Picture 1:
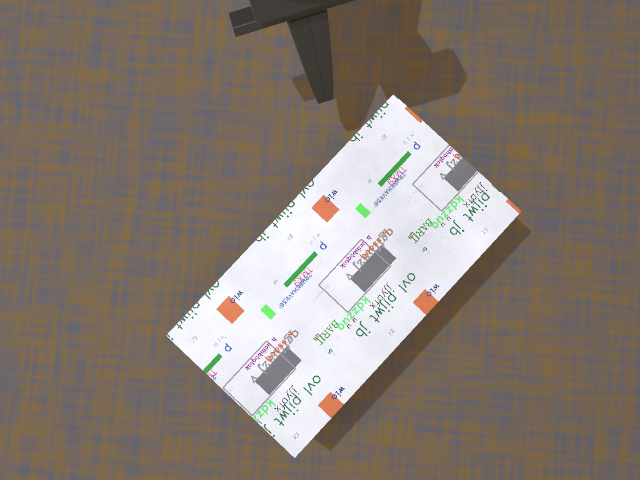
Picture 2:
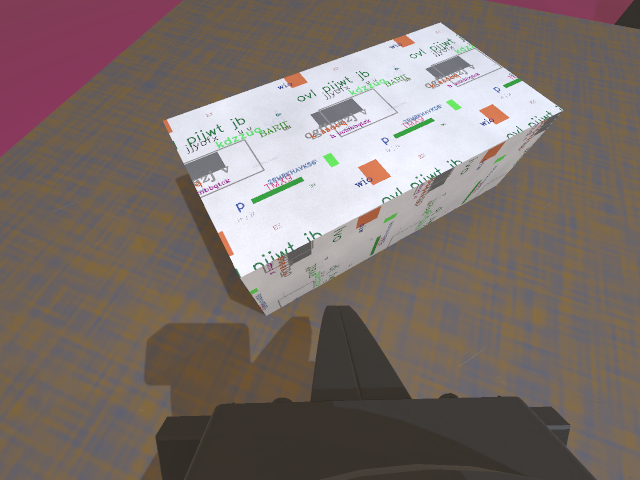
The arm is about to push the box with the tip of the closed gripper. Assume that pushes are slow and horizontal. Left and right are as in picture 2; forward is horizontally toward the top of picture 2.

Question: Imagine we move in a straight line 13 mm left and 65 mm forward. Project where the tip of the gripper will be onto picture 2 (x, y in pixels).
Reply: (310, 196)

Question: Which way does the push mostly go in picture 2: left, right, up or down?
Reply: up

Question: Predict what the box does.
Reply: It slides, and turns clockwise by about 15° (seen from above).

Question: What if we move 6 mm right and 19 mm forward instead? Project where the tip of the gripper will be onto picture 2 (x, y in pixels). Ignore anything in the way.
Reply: (349, 274)

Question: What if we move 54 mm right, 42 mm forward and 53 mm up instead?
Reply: (495, 162)

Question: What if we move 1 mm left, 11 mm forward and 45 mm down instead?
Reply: (329, 313)
